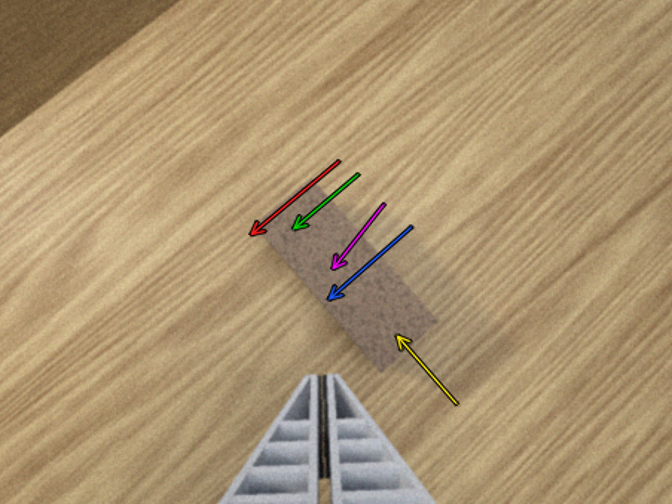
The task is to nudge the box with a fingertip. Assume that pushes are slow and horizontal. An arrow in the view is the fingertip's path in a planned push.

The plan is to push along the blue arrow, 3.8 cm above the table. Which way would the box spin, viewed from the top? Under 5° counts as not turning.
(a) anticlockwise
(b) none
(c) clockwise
c
